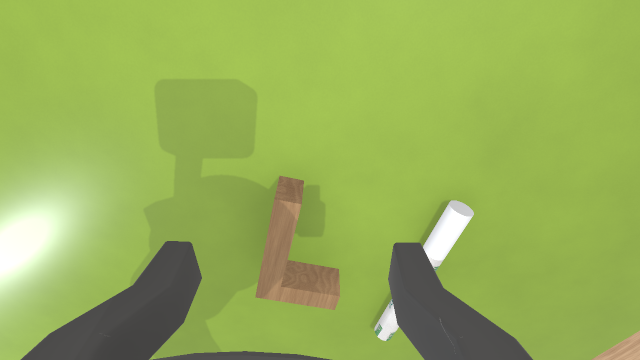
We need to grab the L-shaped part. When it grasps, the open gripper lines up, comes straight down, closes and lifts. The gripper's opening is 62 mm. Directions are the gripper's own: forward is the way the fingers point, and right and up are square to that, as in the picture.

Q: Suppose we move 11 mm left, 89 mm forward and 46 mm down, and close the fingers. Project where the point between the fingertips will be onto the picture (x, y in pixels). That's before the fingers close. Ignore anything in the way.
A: (291, 206)

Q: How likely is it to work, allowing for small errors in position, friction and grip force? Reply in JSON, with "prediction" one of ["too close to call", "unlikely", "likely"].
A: {"prediction": "likely"}
